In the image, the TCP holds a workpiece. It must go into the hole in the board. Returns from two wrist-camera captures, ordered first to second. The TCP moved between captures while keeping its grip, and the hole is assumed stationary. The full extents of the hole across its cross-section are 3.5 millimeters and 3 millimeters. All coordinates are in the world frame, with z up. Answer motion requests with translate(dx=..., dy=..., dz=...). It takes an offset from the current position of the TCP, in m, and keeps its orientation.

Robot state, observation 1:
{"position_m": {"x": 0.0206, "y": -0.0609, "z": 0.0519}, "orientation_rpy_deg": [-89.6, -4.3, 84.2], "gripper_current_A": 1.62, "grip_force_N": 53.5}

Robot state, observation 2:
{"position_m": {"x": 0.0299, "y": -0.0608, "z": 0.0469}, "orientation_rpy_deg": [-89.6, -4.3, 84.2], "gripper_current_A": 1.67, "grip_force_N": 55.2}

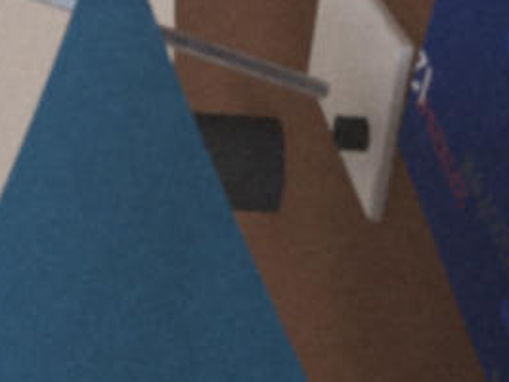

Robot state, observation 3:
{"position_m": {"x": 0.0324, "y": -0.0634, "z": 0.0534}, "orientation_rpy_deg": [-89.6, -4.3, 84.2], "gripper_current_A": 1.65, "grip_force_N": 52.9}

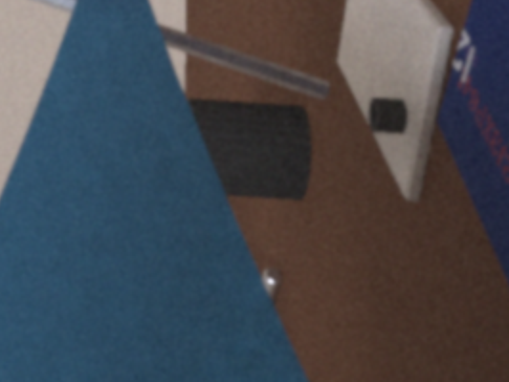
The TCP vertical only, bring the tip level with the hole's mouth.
translate(dx=0.0000, dy=0.0000, dz=-0.0080)
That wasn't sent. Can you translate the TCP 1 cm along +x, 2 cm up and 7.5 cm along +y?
translate(dx=0.0100, dy=0.0750, dz=0.0200)
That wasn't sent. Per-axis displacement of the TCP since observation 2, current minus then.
{"x": 0.0025, "y": -0.0026, "z": 0.0065}
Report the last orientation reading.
[-89.6, -4.3, 84.2]
